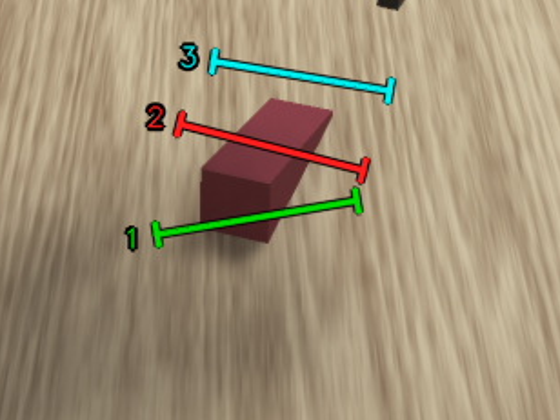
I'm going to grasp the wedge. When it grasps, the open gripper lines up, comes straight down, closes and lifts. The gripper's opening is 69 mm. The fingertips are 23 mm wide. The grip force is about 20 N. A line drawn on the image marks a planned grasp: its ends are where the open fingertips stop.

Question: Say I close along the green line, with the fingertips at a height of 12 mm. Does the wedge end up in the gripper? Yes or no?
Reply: No
